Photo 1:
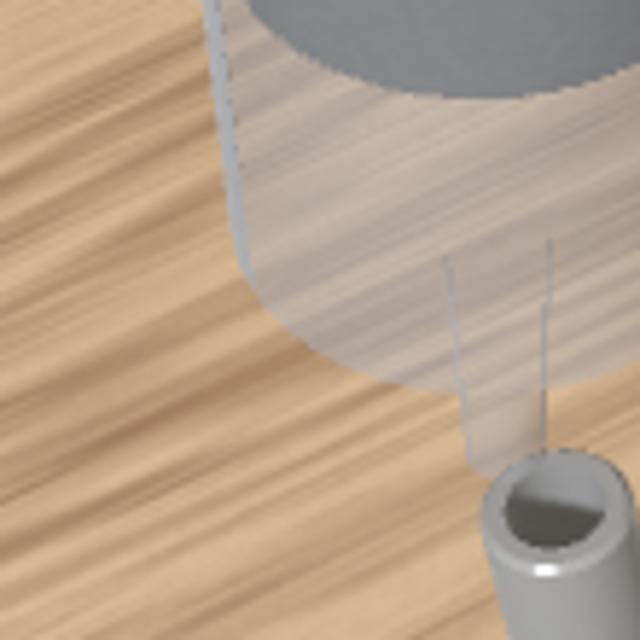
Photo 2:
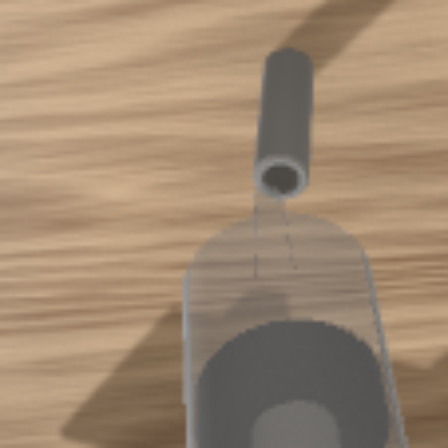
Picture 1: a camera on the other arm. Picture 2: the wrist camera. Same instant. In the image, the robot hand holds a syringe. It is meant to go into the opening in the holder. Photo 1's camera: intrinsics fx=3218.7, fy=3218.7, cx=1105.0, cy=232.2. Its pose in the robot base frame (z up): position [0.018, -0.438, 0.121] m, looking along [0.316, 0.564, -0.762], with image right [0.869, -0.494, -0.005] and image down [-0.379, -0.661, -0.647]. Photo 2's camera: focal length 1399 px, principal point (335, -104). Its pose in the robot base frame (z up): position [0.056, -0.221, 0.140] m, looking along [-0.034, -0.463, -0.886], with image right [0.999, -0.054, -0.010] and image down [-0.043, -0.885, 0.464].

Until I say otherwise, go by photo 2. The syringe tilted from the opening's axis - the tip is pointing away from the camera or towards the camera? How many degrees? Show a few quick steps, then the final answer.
Tip at (267, 196)
30 mm back along its center line: (286, 364)
If it were straight, that would be at (252, 368)
The difference has a component of 4.4 px towards the camera
At about 6.4 px/mm, that's 4.4 / 6.4 = 0.7 mm
Its back end leans asin(0.7 / 30) = 1° that way, so its tip points away from the camera
Answer: Away, 1 deg

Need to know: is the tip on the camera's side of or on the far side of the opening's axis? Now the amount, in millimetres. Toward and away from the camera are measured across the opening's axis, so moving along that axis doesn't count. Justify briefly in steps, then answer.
Photo 2: tip at (267, 196), opening at (280, 179)
Photo 1: tip at (505, 450), opening at (555, 506)
Let g be the gap along the axis, d the offset away from photo 2's camera, and s the offset to the right in photo 2
s ≈ -1.7 mm
In photo 2 it looks 2.4 mm out along the axis: 0.63 g + 0.78 d + 0.01 s = 2.4
In photo 1 it looks 3.2 mm out along the axis: 0.6 g - 0.8 d + 0.07 s = 3.2
Solving: g = 4.7 mm, d = -0.7 mm
Answer: Camera's side, 0.7 mm

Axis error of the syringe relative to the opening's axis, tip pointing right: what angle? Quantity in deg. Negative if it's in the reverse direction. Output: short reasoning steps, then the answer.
Tip at (267, 196)
30 mm back along its center line: (286, 364)
If it were straight, that would be at (252, 368)
The difference has a component of 33.5 px right
At about 8.77 px/mm, that's 33.5 / 8.77 = 3.8 mm
Its back end leans asin(3.8 / 30) = 7° that way, so its tip points left
Answer: -7
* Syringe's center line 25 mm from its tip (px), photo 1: (489, 80)
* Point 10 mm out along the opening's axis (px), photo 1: (527, 385)
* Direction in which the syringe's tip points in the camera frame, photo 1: [-0.10, 0.69, 0.71]
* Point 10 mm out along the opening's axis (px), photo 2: (277, 228)
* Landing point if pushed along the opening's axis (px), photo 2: (268, 174)
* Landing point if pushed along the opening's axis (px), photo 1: (519, 506)
